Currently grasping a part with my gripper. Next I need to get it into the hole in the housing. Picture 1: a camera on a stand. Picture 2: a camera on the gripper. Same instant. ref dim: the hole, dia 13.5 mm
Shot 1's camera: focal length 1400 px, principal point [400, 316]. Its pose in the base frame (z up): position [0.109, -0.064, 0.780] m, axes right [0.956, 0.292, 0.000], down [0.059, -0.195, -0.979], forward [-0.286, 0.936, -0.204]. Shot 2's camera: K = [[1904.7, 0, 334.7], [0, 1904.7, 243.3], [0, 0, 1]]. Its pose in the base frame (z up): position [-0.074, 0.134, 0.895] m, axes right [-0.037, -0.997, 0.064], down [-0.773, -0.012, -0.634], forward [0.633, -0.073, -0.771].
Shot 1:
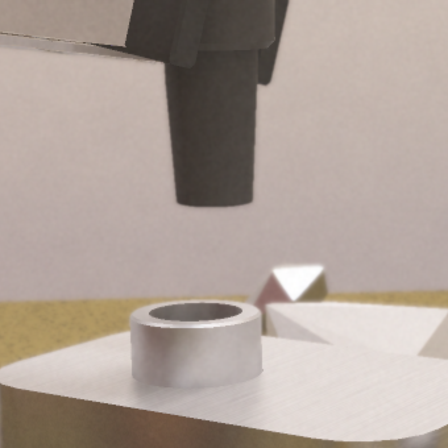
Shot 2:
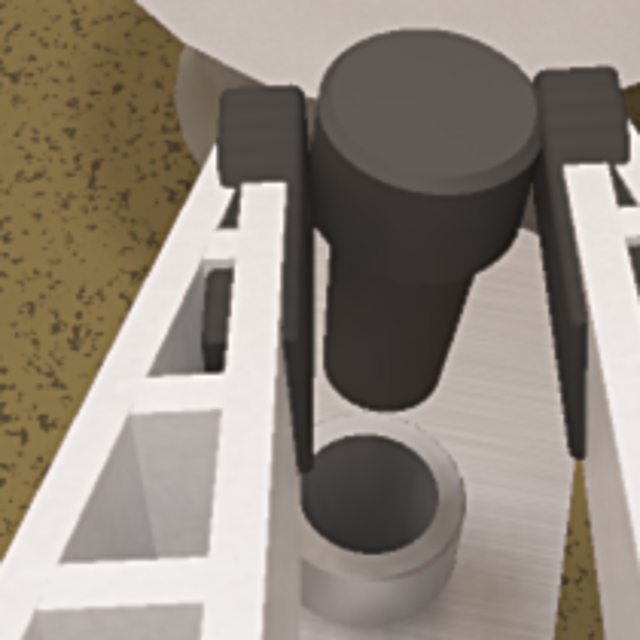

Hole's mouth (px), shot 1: [195, 311]
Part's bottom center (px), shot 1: [214, 201]
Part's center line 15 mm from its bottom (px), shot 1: [211, 94]
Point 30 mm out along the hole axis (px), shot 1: [189, 102]
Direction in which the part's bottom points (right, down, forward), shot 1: [0.00, 0.97, 0.24]
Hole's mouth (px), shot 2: [368, 492]
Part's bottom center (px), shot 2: [382, 363]
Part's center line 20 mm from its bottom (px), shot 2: [410, 219]
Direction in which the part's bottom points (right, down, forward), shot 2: [-0.10, 0.64, 0.76]
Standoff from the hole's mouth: 0.0162 m
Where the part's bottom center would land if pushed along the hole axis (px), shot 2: [368, 461]
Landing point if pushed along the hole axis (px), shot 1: [217, 313]

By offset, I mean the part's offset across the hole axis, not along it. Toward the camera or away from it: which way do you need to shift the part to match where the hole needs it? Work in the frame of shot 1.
Away

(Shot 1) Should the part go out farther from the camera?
Yes

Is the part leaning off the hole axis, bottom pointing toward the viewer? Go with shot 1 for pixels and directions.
No

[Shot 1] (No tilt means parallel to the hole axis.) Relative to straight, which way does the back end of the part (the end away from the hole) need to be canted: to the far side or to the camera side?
Far side

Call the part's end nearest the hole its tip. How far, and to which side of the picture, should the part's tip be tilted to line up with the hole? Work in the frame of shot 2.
2° to the right

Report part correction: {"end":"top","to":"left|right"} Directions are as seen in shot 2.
{"end":"top","to":"left"}
